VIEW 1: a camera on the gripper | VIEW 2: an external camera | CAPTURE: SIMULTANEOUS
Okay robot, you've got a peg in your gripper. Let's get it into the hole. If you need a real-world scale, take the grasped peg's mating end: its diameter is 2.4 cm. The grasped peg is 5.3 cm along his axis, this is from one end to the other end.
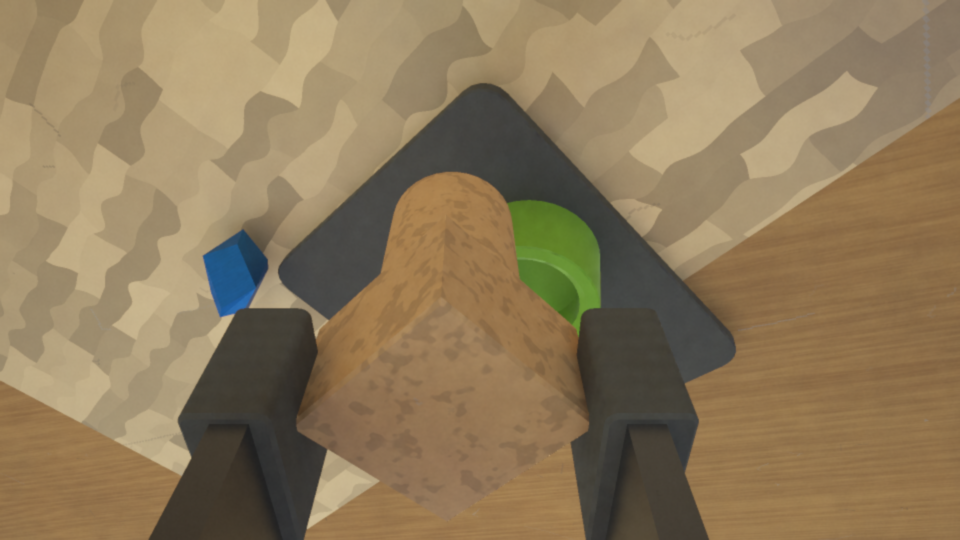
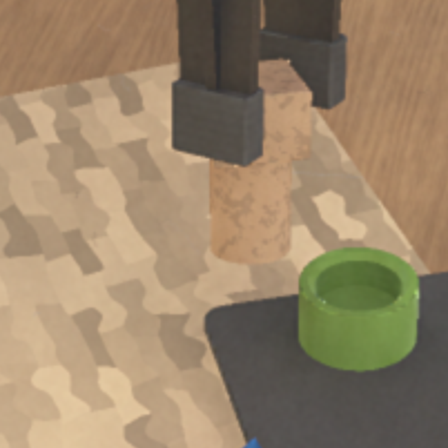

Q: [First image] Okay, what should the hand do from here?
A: Tilt the peg's rear end 9 deg left and 7 deg farther from the camera, pivoting on its tip. Move the peg 19.2 mm right and 26.3 mm farther from the camera. Then push it straight in.
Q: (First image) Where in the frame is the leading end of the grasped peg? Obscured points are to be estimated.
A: (452, 227)
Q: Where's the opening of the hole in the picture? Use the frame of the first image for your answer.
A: (524, 307)
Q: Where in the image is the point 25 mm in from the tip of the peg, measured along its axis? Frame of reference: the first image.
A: (449, 299)
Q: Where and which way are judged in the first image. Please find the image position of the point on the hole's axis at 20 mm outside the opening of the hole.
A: (515, 368)
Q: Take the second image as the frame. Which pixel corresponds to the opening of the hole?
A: (358, 280)
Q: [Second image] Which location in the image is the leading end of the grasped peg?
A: (250, 247)
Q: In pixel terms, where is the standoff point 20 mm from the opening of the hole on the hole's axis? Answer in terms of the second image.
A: (360, 226)
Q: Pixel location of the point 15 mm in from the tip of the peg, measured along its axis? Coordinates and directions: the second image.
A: (250, 201)
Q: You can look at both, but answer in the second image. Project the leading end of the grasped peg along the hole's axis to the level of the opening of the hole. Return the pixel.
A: (250, 277)
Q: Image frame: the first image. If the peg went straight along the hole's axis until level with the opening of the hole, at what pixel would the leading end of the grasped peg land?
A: (462, 199)
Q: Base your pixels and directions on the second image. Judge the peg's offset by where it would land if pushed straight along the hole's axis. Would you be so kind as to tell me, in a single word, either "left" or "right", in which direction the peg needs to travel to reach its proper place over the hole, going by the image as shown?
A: right
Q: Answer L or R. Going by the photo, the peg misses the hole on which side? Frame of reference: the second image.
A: L
